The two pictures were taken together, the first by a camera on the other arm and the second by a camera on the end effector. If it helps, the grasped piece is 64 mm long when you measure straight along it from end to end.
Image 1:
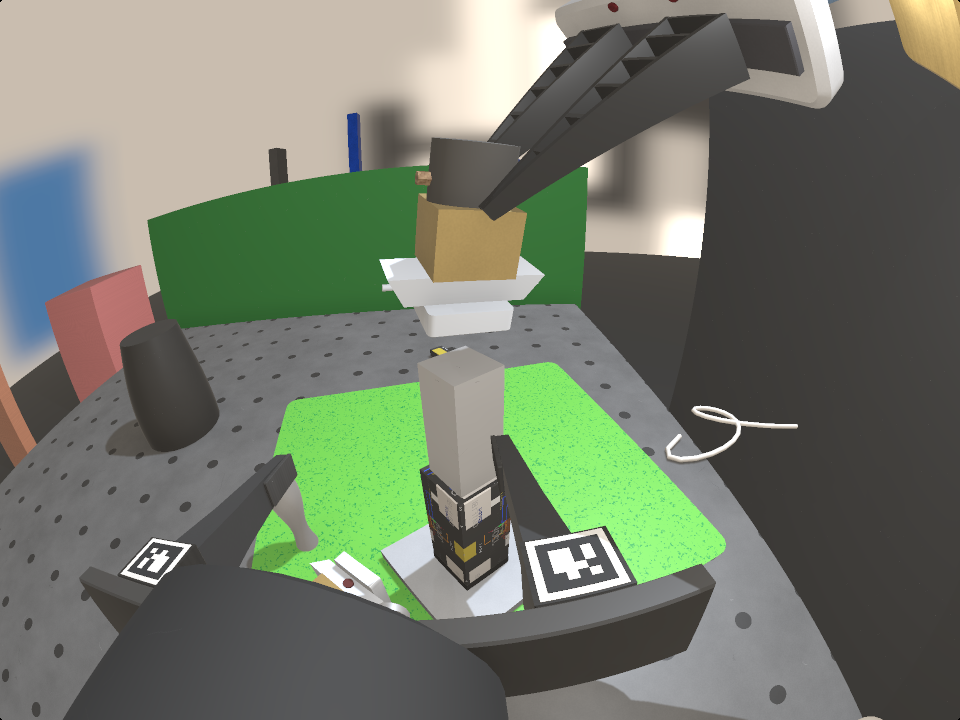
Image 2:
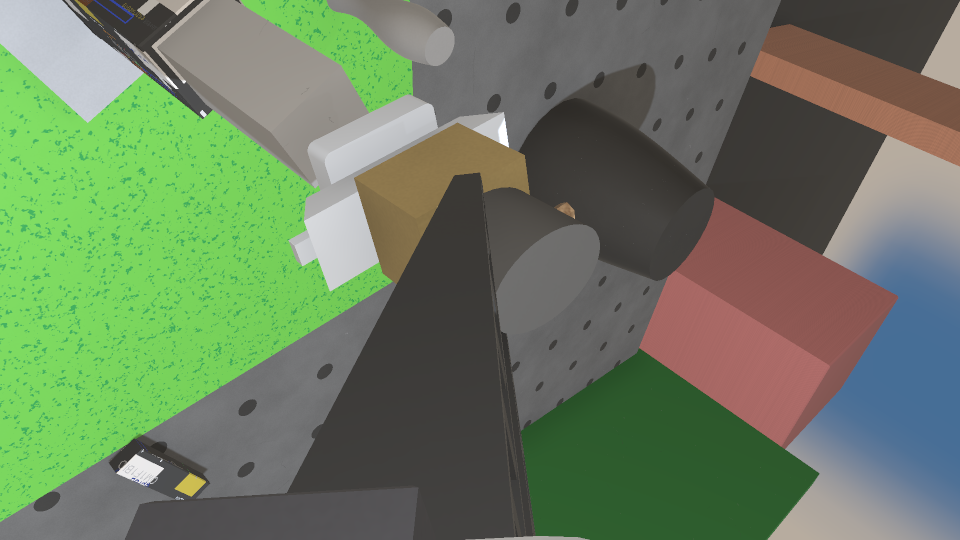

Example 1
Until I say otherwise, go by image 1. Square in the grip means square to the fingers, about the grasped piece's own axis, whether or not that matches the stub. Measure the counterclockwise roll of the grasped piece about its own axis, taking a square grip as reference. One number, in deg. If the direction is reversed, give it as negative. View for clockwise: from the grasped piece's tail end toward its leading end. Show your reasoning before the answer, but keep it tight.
Across its leading end, its midline runs from (417, 316) to (495, 310)
Square in the fingers, that would run from (417, 316) to (495, 310)
So it's rolled about 0°
Answer: 0

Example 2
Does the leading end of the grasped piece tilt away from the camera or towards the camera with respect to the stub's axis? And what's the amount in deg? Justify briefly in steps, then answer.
If it were straight, the grasped piece would be seen about 71° from end-on
It's seen about 63° from end-on
Its tail end leans 71 - 63 = 8° towards the camera, so its leading end points away from the camera
Answer: away, 8 deg

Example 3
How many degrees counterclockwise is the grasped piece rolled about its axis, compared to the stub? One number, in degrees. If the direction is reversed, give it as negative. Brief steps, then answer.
Across its leading end, its midline runs from (417, 316) to (495, 310)
Matched to the stub, that would run from (423, 323) to (488, 305)
So it's rolled about 19° clockwise
Answer: -19

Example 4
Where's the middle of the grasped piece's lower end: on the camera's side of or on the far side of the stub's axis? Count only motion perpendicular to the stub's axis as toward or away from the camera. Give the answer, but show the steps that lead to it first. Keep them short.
Image 1: leading end at (457, 313), stub at (460, 364)
Image 2: leading end at (375, 171), stub at (327, 129)
Let g be the gap along the axis, d the offset away from image 1's camera, and s the offset to the right in image 1
s ≈ -0.1 mm
In image 1 it looks 19.5 mm out along the axis: 0.89 g + 0.46 d = 19.5
In image 2 it looks 1.9 mm across the axis (down is positive): 0.79 d + 0.61 s = 1.9
Solving: g = 20.6 mm, d = 2.5 mm
Answer: far side

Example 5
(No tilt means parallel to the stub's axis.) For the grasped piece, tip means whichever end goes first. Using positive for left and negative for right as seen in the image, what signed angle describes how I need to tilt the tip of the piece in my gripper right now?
-7°

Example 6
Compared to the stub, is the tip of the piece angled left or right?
Left.
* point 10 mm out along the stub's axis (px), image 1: (459, 341)
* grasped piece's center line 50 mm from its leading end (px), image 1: (472, 182)
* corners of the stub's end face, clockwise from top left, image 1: (417, 363), (465, 345), (504, 365), (454, 386)
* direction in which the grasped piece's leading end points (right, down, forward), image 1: [-0.12, 0.82, 0.56]
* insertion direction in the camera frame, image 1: [0.02, 0.89, 0.45]
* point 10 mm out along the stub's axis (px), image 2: (350, 145)
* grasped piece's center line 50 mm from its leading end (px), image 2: (501, 250)
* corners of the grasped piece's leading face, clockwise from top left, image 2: (304, 144), (412, 91), (435, 194), (340, 249)
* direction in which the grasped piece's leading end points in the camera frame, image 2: [-0.63, -0.42, 0.65]
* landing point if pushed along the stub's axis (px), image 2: (327, 137)
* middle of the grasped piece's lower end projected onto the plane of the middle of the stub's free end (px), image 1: (459, 361)
